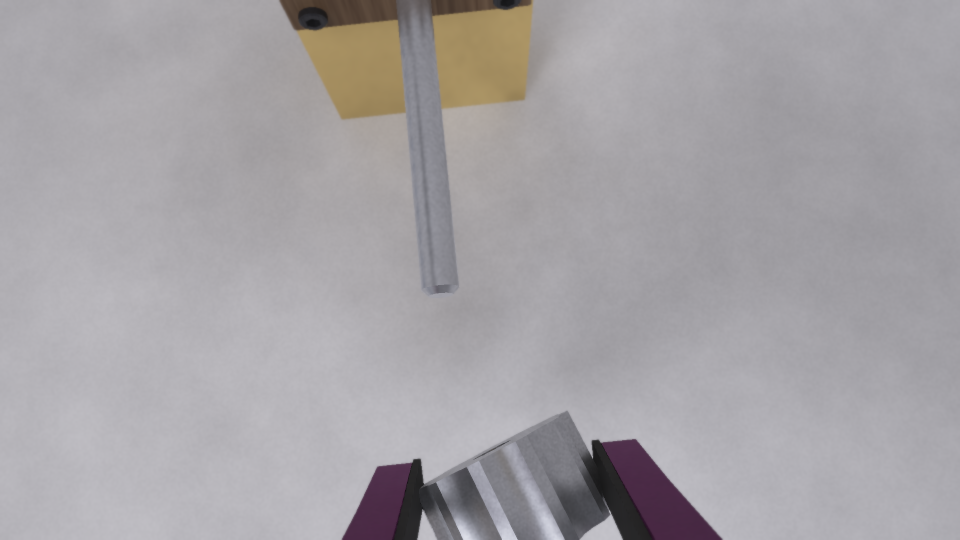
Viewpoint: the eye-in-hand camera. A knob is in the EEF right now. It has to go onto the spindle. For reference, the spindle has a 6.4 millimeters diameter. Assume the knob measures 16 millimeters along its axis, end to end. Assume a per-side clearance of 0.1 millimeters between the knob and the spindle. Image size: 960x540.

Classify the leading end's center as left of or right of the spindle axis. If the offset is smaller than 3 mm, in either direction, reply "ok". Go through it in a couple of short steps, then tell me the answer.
Leading end at [491, 449], spindle at [440, 295]
Gap along the axis ≈ 25.6 mm
Pushed straight on, it lands at [475, 291]
Its miss has a component of 34.5 px right
Scale that way ≈ 6.02 px/mm
Offset = 34.5 / 6.02 = 5.7 mm
=> Right

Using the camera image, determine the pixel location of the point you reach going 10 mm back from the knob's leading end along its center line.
[521, 509]

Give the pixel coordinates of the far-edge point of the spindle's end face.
[441, 297]

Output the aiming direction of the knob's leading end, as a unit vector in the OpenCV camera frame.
[-0.45, -0.87, 0.19]

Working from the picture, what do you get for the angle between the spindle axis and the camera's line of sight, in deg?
79°

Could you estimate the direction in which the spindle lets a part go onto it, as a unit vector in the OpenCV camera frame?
[-0.10, -0.97, 0.22]

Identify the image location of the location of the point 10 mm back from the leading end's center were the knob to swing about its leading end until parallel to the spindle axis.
[498, 516]

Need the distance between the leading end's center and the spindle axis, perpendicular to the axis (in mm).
5.7 mm
